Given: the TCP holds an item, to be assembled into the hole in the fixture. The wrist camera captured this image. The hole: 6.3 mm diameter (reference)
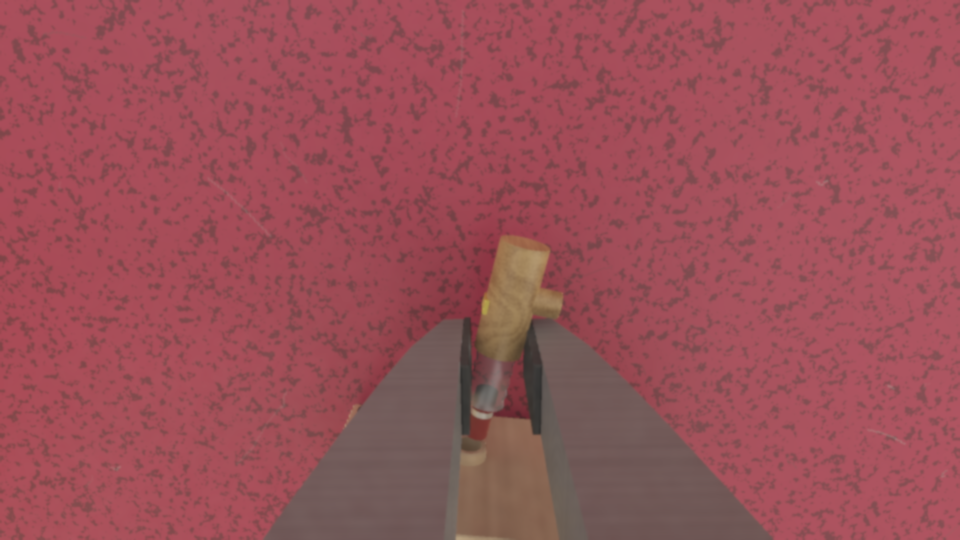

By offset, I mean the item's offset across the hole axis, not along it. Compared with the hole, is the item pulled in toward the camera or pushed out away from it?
Pushed out

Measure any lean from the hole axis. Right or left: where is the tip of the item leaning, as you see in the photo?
left

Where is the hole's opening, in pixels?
[469, 444]

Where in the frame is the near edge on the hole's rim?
[468, 451]

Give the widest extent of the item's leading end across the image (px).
22

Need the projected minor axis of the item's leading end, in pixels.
12

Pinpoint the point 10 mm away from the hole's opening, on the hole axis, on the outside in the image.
[473, 408]

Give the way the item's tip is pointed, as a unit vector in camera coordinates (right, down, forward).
[-0.22, 0.94, 0.27]

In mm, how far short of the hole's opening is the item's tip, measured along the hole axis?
2.1 mm

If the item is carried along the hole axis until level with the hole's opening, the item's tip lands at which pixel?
[475, 441]
